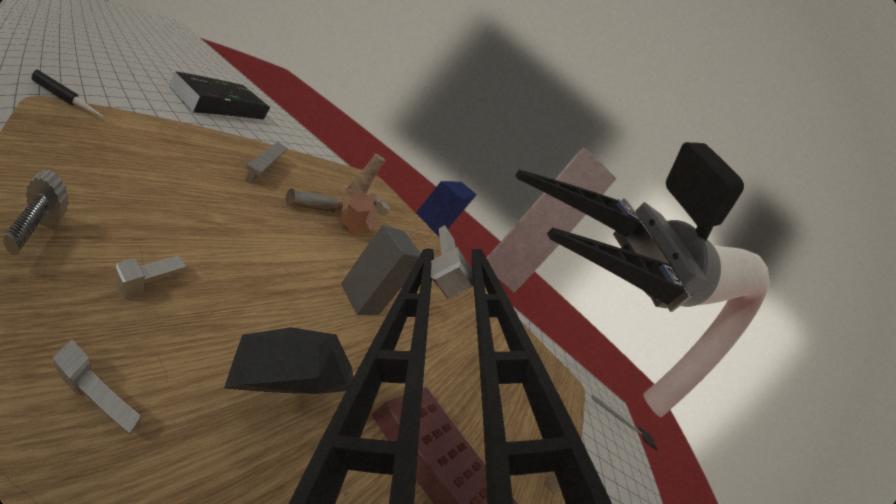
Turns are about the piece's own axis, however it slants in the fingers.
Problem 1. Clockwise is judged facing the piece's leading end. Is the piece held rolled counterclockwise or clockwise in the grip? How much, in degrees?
clockwise, 30°

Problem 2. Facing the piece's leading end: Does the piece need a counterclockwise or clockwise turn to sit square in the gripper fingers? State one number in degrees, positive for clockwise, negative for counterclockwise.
-30

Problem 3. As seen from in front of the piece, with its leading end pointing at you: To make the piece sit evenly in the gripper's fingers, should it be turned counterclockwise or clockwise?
counterclockwise
